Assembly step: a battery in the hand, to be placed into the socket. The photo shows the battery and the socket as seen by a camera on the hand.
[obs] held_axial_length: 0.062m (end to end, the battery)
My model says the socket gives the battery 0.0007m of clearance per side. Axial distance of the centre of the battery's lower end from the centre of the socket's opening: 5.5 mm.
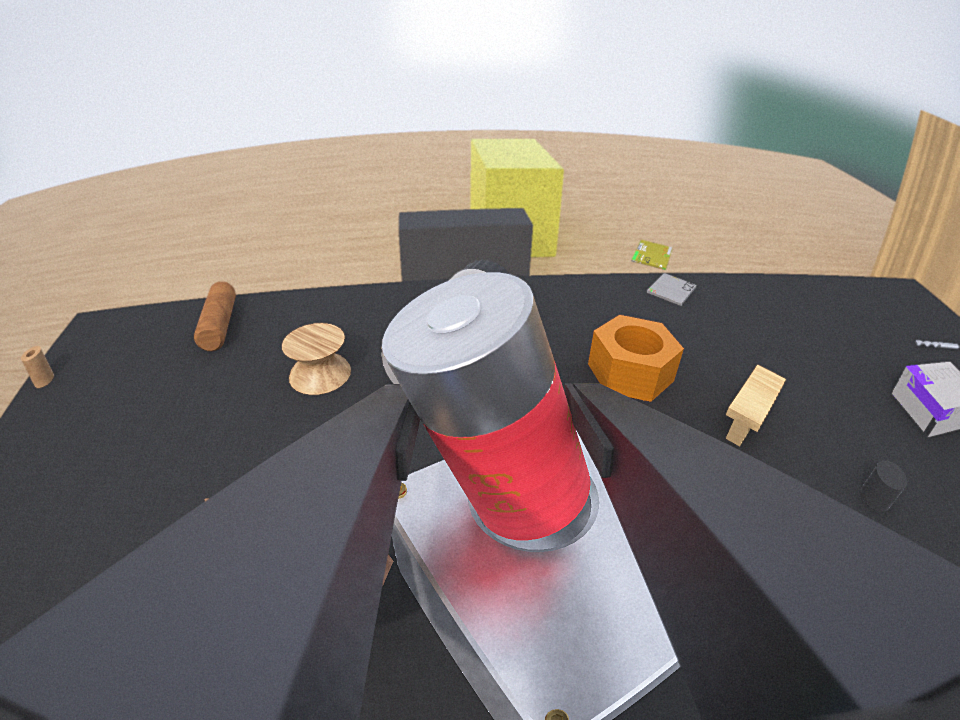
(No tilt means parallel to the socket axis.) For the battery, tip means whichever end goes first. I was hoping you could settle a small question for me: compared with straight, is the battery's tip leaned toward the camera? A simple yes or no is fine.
No

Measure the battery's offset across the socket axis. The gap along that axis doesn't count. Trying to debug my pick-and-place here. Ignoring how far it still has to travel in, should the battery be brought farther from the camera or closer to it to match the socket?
Farther

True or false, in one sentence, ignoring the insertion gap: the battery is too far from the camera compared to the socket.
False, it is not too far from the camera.

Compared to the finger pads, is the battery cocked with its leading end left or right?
Right

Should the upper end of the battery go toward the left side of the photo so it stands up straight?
No

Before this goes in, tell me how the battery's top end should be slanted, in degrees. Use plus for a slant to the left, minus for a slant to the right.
-19°
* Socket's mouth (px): (534, 496)
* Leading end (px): (532, 490)
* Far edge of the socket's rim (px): (540, 453)
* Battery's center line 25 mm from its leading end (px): (506, 432)
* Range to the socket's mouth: 15.2 cm
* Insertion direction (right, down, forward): [-0.02, 0.79, 0.61]
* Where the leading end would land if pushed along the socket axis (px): (530, 502)
